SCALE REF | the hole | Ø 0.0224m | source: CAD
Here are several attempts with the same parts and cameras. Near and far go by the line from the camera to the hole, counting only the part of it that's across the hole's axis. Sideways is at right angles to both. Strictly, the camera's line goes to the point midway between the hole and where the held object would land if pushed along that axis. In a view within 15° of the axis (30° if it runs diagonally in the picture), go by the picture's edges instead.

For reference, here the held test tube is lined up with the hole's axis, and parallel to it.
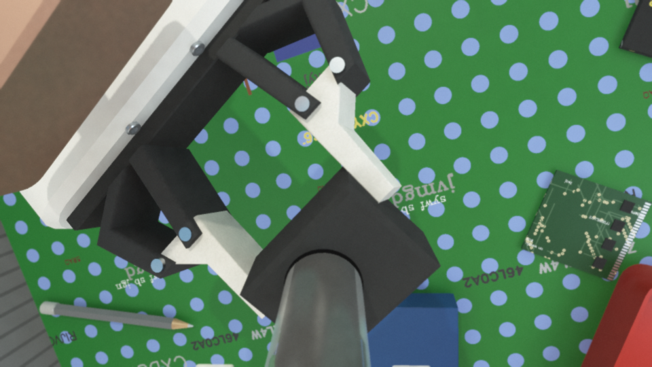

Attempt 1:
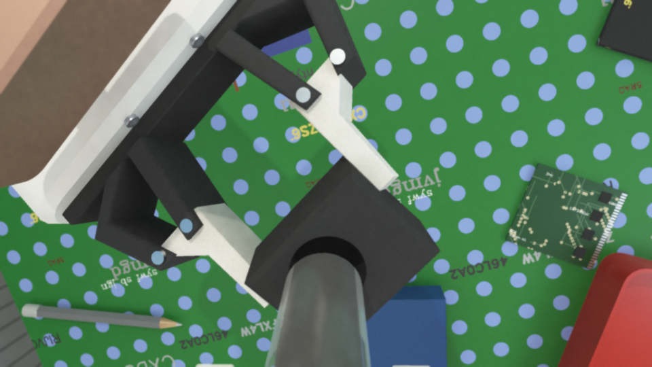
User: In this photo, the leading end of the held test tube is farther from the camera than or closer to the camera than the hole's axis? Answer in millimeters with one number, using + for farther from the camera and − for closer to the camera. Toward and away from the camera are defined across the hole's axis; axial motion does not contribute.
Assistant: 2.3

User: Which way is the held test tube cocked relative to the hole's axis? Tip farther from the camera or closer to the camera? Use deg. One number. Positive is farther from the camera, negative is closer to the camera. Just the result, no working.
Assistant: 0
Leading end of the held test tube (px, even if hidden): x=323, y=286

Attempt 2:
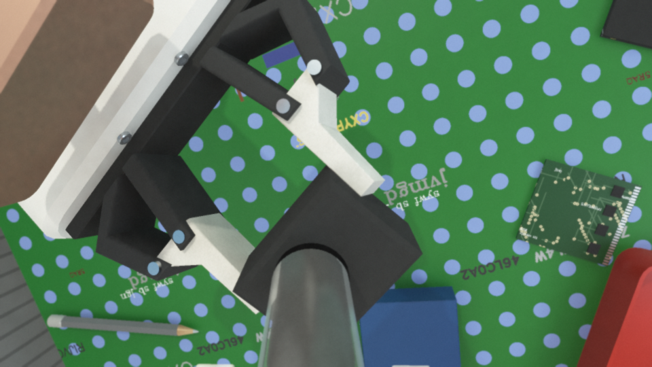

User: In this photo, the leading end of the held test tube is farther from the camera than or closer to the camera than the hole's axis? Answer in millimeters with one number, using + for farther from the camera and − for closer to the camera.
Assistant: -1.9

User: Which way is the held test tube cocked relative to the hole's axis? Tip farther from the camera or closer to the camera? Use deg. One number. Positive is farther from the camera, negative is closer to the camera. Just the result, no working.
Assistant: -2
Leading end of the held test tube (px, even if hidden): x=310, y=282

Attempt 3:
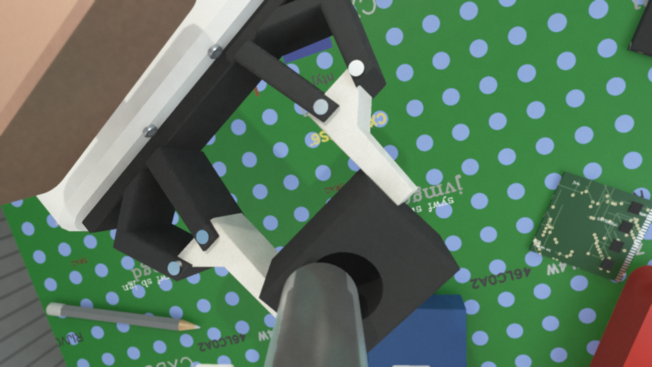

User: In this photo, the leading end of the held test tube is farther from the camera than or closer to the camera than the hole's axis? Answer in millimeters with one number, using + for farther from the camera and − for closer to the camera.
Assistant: 2.4

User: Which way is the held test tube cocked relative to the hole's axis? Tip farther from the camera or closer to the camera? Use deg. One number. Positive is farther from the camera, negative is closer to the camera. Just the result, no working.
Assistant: 3
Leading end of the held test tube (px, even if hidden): x=320, y=297

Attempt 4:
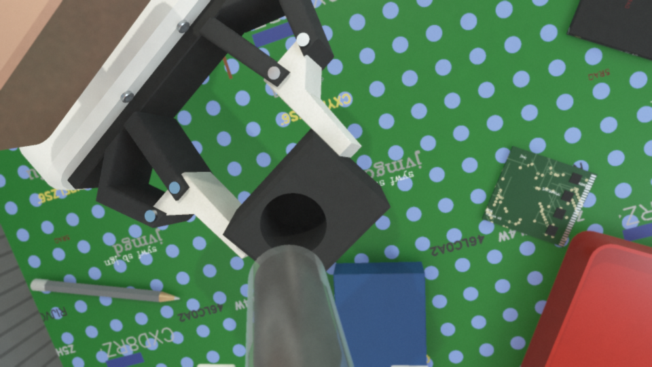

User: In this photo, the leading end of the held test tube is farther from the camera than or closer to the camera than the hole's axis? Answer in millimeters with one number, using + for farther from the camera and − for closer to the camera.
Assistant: 5.0

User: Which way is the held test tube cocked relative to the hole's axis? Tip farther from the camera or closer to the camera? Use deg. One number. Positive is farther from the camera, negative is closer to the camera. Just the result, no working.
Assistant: -1
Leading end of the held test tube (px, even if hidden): x=287, y=278

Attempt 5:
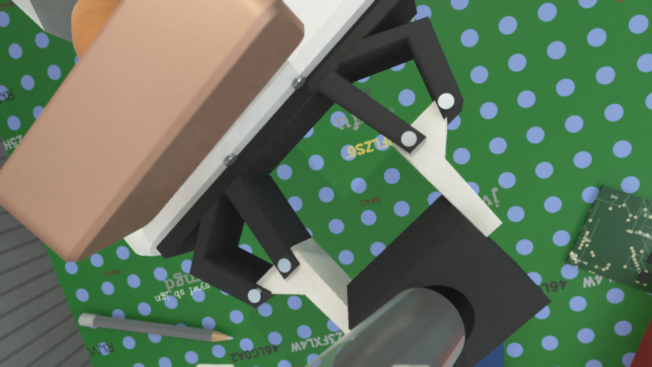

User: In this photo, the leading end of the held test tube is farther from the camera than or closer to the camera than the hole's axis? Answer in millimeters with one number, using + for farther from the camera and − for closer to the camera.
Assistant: -4.3

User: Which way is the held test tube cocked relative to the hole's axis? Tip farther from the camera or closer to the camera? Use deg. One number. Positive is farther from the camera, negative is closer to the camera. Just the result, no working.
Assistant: 20
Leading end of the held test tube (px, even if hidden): x=425, y=326

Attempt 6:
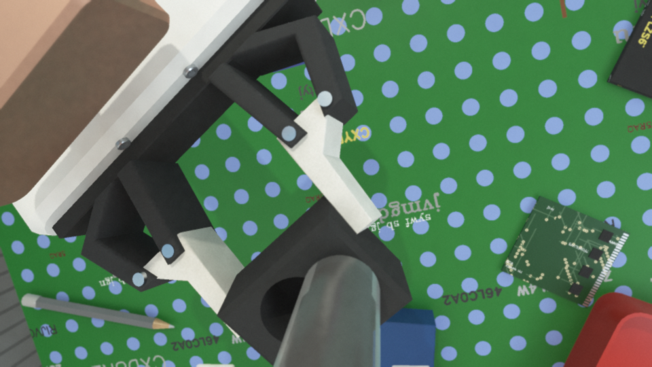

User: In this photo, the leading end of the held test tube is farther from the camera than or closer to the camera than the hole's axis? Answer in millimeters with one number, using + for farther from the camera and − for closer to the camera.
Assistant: -9.6

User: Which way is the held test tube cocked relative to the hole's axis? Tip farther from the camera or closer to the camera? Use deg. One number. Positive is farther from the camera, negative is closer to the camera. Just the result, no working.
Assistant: 0
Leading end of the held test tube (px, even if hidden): x=341, y=289

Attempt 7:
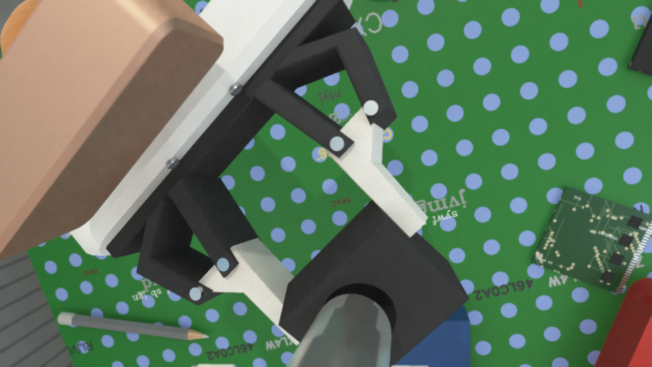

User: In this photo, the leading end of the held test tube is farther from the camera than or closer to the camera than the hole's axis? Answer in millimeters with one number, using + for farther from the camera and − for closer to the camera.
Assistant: -0.5

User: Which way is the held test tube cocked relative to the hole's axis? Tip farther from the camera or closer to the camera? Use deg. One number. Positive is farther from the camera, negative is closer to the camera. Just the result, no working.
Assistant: 14
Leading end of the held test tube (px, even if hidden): x=353, y=330
